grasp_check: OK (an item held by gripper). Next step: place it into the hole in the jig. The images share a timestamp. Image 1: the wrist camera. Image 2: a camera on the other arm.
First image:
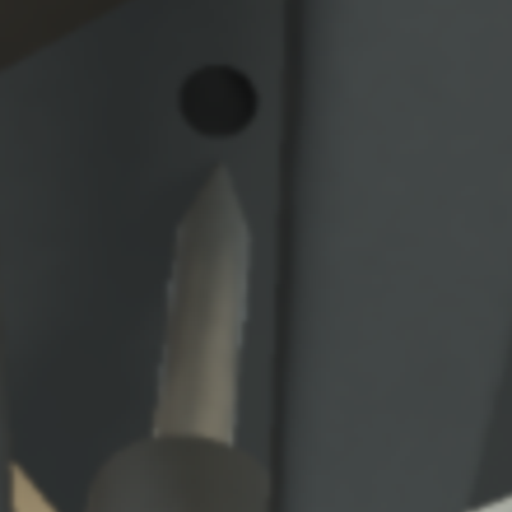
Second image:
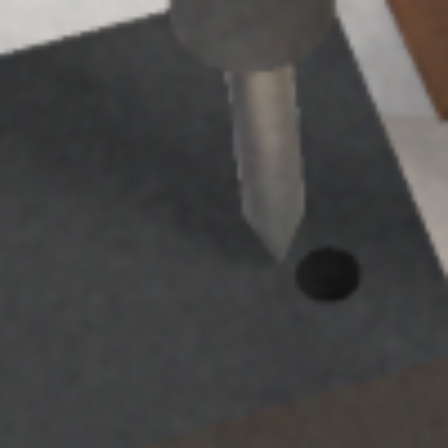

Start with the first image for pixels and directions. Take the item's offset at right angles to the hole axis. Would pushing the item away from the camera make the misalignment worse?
Yes
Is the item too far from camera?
Yes
